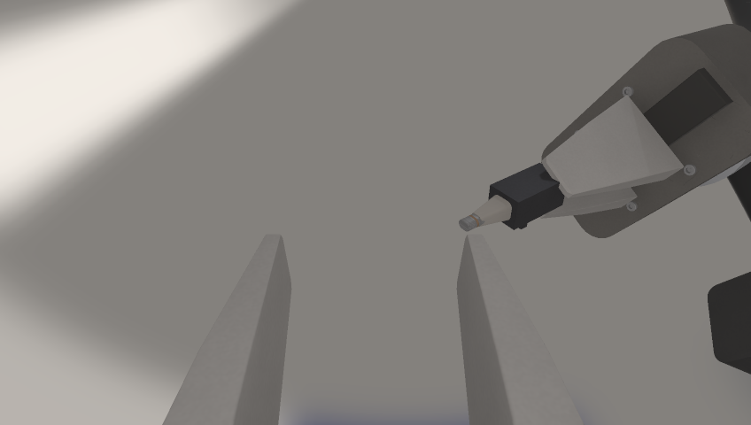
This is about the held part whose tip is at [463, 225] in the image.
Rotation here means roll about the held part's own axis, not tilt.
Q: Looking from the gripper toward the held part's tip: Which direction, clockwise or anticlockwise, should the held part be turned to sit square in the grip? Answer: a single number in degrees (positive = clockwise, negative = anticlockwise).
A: -31.8
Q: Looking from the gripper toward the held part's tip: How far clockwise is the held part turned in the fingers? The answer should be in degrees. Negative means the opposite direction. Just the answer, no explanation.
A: 31.8
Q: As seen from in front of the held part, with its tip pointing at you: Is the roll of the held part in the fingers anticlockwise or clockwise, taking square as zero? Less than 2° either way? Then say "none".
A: anticlockwise
